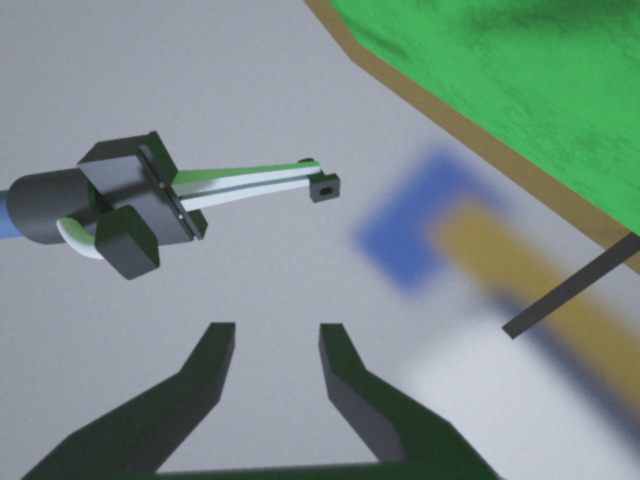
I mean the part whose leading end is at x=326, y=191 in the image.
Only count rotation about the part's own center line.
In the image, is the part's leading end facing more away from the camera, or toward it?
toward
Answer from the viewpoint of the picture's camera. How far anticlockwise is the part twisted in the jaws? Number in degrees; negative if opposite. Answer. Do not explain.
-7
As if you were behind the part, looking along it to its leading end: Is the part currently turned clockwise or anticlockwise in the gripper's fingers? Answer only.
anticlockwise
